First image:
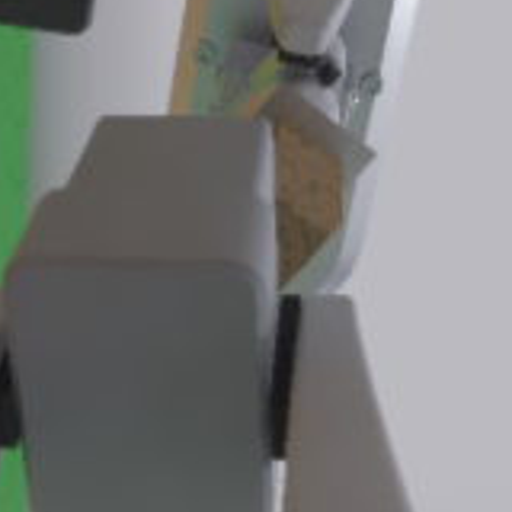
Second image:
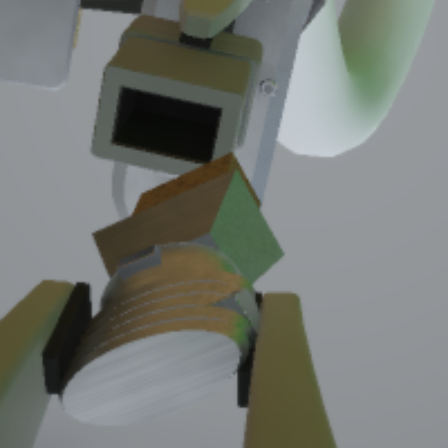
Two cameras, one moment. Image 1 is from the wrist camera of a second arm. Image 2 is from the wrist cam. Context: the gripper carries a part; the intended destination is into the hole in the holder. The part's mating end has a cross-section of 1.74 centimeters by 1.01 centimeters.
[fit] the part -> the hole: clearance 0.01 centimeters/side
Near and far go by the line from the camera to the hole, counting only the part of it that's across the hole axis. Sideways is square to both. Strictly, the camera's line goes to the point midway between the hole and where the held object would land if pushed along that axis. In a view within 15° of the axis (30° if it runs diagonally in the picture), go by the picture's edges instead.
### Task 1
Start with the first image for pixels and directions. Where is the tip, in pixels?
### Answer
[259, 260]

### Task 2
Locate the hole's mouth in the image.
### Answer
[188, 226]

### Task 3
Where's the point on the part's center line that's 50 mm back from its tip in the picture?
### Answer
[281, 106]

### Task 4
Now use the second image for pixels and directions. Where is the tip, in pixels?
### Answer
[202, 192]

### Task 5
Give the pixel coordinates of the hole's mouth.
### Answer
[165, 126]

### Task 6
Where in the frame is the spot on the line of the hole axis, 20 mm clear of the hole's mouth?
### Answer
[147, 166]

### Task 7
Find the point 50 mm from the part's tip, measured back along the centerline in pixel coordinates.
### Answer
[157, 348]

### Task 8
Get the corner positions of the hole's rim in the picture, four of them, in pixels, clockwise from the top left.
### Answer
[122, 88], [219, 110], [208, 163], [113, 141]

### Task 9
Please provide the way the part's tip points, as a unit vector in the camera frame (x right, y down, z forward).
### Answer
[0.02, -0.22, 0.98]

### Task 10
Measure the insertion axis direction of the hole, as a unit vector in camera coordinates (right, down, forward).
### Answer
[0.02, -0.22, 0.98]

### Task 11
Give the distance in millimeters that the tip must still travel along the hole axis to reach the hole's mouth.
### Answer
10 mm

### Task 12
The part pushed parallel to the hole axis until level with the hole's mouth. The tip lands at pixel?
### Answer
[208, 171]

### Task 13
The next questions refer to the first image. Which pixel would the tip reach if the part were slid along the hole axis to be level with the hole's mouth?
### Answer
[253, 302]

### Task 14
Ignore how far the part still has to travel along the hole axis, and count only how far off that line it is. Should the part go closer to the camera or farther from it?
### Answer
Closer

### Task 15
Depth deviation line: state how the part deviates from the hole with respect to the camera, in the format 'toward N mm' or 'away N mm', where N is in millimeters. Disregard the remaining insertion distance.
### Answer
away 7 mm

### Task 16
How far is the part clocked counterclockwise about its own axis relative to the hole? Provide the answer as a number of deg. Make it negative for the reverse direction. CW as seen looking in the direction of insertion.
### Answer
39

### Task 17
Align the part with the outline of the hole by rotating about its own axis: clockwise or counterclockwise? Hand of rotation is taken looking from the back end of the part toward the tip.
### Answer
Clockwise

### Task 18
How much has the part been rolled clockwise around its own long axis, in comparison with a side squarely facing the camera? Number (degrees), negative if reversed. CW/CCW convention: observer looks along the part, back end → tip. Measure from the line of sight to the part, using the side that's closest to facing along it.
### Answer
-30

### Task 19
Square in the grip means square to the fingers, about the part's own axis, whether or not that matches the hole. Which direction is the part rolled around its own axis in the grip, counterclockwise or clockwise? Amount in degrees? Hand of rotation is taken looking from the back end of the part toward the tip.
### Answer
Counterclockwise, 28°

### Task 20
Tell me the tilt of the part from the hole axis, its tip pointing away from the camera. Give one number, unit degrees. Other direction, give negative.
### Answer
0
